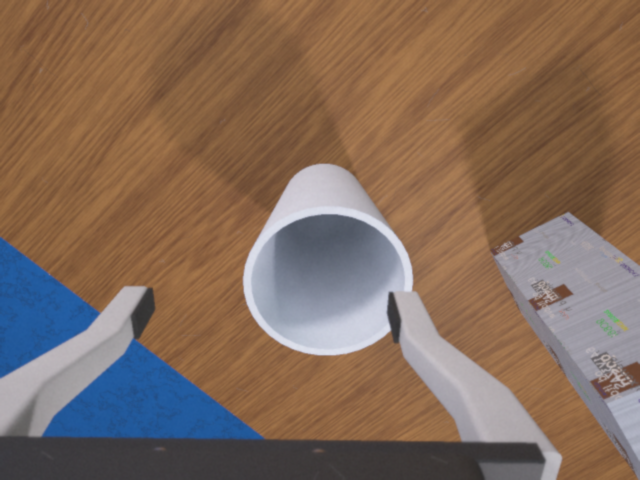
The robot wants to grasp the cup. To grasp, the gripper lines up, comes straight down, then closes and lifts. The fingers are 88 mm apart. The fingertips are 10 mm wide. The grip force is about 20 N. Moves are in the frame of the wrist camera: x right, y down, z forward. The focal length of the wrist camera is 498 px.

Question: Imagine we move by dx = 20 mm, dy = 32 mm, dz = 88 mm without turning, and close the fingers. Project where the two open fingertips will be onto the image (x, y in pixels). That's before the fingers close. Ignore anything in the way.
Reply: (244, 336) and (402, 339)

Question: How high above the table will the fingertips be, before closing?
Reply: 86 mm

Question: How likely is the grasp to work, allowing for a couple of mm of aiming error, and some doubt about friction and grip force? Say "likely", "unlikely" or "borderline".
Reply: unlikely

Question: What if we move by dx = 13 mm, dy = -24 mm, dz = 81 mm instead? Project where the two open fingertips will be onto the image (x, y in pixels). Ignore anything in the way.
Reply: (228, 236) and (390, 239)

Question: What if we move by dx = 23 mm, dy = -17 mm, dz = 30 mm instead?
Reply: (231, 251) and (431, 255)

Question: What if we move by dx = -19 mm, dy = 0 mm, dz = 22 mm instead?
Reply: (126, 292) and (334, 295)

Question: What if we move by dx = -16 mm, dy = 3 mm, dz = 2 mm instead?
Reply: (115, 304) and (346, 308)

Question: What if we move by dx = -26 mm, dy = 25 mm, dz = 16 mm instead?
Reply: (105, 353) and (320, 356)

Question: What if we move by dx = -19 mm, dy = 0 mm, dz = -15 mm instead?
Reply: (85, 303) and (338, 307)
